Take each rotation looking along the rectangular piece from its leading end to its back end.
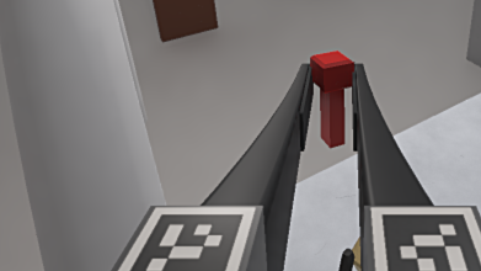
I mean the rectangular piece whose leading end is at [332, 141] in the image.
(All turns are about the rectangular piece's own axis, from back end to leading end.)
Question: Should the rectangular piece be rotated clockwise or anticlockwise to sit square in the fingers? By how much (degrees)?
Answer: 28 degrees anticlockwise
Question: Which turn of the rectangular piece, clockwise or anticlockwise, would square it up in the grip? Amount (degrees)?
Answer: 28 degrees anticlockwise
